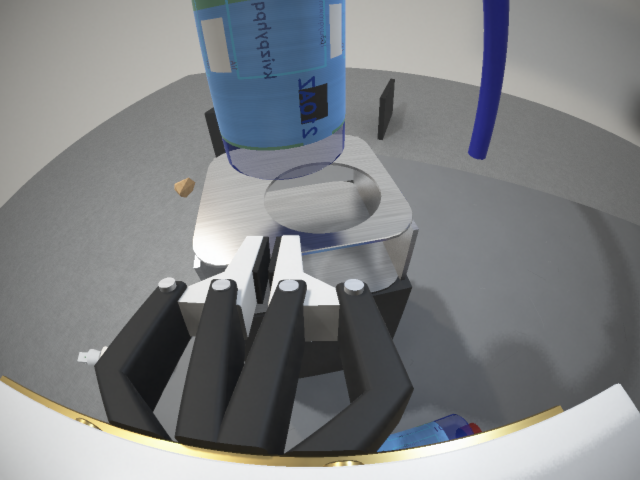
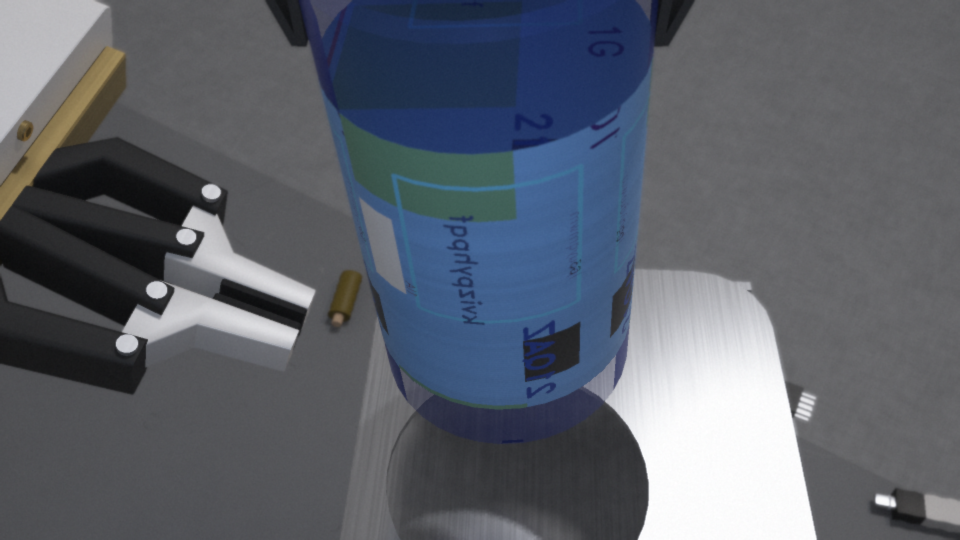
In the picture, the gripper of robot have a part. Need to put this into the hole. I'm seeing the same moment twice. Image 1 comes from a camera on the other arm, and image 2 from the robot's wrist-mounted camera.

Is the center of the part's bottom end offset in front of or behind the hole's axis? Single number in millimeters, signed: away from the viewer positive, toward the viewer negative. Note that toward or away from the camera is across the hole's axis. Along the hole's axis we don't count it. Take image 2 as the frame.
16.1
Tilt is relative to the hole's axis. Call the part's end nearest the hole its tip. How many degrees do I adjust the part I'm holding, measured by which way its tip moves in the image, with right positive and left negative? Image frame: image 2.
-4°
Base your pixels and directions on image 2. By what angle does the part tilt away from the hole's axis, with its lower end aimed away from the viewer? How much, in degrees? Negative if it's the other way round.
0
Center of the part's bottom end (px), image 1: [285, 147]
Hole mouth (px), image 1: [322, 192]
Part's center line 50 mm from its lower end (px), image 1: [273, 39]
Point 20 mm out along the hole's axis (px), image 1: [320, 159]
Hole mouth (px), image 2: [517, 477]
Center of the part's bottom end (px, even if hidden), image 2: [507, 344]
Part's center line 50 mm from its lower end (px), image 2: [494, 183]
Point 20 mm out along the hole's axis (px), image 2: [520, 434]
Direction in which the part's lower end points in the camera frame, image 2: [0.07, 0.66, 0.75]
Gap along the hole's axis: 31.5 mm
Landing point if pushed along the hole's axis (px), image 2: [504, 418]
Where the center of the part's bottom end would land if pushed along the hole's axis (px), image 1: [292, 200]
